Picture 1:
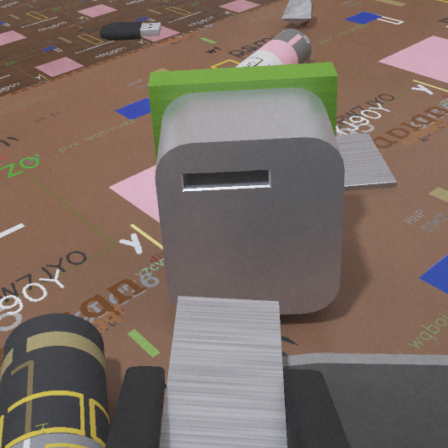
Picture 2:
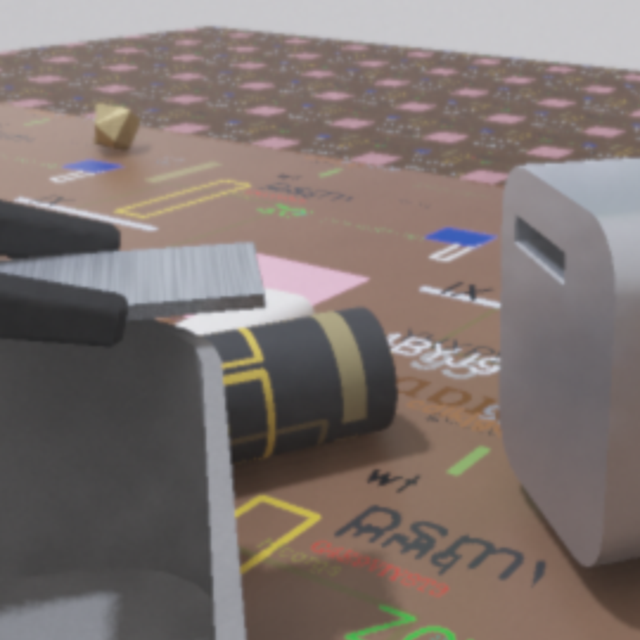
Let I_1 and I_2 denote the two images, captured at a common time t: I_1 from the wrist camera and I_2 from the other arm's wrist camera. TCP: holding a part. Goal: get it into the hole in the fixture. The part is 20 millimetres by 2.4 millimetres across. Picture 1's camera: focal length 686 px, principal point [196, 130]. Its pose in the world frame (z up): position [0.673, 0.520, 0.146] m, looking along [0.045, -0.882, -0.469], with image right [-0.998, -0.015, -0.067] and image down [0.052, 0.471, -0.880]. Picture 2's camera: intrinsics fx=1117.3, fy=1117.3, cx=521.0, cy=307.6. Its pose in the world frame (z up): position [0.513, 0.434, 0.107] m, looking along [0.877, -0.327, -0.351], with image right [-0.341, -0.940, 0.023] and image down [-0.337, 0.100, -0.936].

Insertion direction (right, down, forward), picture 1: [0.02, -0.47, 0.88]
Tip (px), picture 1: [228, 302]
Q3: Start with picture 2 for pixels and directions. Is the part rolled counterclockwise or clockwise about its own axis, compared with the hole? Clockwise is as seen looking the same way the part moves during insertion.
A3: Clockwise
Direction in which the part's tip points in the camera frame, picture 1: [0.07, -0.48, 0.88]
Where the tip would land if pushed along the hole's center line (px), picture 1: [223, 182]
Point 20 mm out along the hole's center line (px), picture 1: [228, 226]
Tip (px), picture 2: [260, 273]
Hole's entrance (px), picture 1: [226, 180]
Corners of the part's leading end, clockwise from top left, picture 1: [178, 295], [278, 300], [278, 309], [178, 304]
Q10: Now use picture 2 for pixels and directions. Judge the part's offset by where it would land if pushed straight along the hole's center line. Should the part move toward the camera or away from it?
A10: toward
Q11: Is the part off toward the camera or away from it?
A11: away
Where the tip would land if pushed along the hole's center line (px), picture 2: [536, 249]
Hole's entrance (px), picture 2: [538, 247]
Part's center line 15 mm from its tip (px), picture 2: [155, 281]
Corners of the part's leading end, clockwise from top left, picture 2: [253, 242], [265, 293], [266, 308], [254, 256]
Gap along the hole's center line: 44.5 mm
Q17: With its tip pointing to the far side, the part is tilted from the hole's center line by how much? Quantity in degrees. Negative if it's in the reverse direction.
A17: -3
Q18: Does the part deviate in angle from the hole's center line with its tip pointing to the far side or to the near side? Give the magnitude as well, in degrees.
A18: 3° to the near side
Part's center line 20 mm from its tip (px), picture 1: [225, 382]
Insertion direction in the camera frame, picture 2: [0.94, -0.10, 0.33]
